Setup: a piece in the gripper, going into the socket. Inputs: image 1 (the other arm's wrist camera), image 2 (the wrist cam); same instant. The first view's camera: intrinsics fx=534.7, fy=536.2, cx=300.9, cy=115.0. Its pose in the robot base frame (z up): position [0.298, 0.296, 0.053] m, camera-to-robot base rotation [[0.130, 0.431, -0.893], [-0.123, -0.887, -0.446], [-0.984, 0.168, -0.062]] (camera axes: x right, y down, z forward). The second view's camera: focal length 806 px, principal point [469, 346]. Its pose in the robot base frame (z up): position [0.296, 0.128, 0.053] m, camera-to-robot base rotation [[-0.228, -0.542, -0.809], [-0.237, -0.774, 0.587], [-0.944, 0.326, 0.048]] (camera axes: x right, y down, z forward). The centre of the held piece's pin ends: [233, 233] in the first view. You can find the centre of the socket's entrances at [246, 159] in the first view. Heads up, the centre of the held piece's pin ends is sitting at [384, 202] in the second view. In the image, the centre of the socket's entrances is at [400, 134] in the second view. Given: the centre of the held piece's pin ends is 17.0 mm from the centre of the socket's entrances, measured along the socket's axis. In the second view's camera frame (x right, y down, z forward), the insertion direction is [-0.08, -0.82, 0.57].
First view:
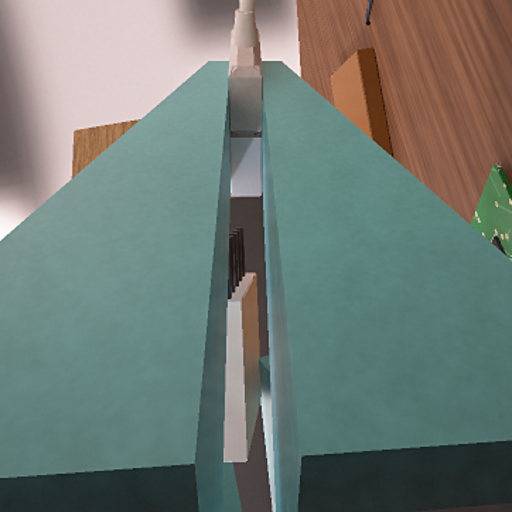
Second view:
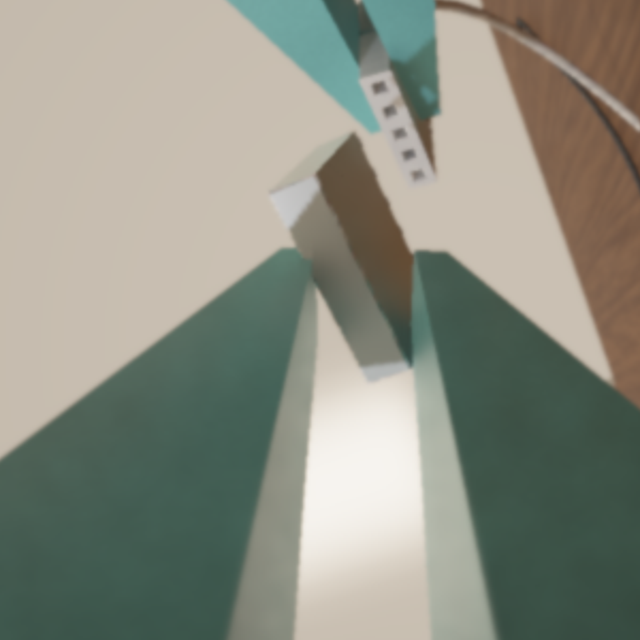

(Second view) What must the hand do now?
Tilt the piece's tail end 7.3 deg to the right and 30.2 deg further from the camera, pivoting on its tip. Roll it 6.6 deg clockwise, as seen from its tail end. Move the piece 3.1 mm to the right. Then guide it straight in.

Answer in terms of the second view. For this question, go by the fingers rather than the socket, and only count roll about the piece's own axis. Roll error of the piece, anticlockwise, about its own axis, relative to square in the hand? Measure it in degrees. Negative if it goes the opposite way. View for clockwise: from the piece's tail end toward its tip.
26.0
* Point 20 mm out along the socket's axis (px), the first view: [246, 240]
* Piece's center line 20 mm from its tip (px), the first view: [236, 331]
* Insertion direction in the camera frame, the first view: [0.04, -0.90, -0.43]
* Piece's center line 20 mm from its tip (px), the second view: [366, 239]
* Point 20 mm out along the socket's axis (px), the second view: [404, 217]
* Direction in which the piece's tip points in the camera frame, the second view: [0.03, -0.42, 0.91]
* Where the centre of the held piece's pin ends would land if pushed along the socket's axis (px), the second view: [382, 132]
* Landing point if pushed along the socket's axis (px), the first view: [231, 163]

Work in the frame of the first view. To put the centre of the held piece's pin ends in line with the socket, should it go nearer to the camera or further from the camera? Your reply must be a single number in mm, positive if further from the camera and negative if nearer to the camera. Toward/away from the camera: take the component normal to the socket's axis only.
1.4

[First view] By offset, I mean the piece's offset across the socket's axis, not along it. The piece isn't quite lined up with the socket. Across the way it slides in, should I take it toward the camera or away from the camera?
away
